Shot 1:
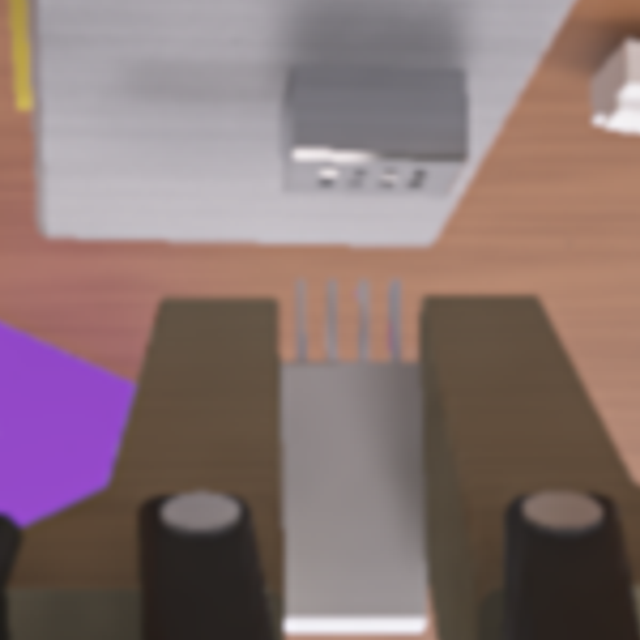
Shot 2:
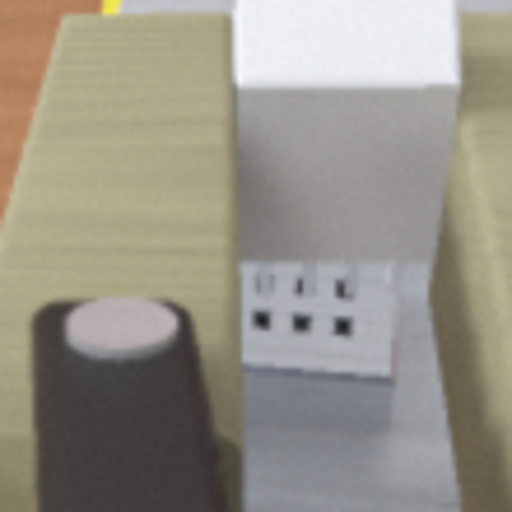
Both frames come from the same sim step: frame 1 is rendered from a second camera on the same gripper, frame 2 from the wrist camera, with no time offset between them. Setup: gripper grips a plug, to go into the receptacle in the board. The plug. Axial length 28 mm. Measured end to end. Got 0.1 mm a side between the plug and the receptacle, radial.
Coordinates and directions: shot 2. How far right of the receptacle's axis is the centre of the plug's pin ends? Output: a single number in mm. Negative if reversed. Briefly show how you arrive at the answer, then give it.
Tip at (329, 271), receptacle at (283, 302)
Gap along the axis ≈ 10.3 mm
Pushed straight in, it lands at (323, 343)
Its miss has a component of 42.5 px right
Scale that way ≈ 16.04 px/mm
Offset = 42.5 / 16.04 = 2.6 mm
Answer: 2.6

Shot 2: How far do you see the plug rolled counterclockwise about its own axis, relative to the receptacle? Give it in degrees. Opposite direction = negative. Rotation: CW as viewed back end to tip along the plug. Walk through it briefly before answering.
Across its tip, its midline runs from (258, 271) to (400, 271)
Matched to the receptacle, that would run from (258, 265) to (400, 277)
So it's rolled about 6° counterclockwise
Answer: 6

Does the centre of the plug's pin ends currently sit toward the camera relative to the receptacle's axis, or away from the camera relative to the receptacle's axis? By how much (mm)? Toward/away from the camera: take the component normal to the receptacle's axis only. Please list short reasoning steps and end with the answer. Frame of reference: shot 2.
Shot 2: tip at (329, 271), receptacle at (283, 302)
Shot 1: tip at (347, 285), receptacle at (373, 178)
Let g be the gap along the axis, d the offset away from shot 2's camera, and s the offset to the right in shot 2
s ≈ 2.7 mm
In shot 2 it looks 2.0 mm out along the axis: 0.43 g + 0.9 d - 0.02 s = 2.0
In shot 1 it looks 8.7 mm out along the axis: 0.94 g + 0.34 d - 0.05 s = 8.7
Solving: g = 10.4 mm, d = -2.7 mm
Answer: 2.7 mm toward
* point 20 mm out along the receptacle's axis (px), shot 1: (377, 409)
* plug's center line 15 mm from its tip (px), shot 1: (350, 465)
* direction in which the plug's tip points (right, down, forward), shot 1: [0.00, -0.97, 0.24]
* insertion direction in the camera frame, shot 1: [0.00, -0.97, 0.24]
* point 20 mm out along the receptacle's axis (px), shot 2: (290, 152)
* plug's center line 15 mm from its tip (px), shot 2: (338, 151)
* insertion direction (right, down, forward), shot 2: [0.02, 0.48, 0.88]
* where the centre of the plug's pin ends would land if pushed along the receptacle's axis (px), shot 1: (345, 167)

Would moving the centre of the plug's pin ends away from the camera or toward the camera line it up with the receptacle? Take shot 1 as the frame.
away

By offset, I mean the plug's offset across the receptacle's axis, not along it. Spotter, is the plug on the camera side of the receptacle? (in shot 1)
Yes
